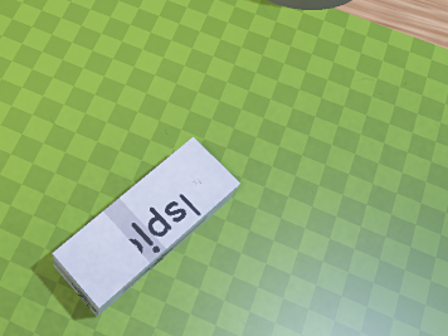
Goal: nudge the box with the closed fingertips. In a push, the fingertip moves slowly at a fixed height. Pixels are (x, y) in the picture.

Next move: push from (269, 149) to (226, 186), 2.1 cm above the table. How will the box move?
It slides along with almost no turn.
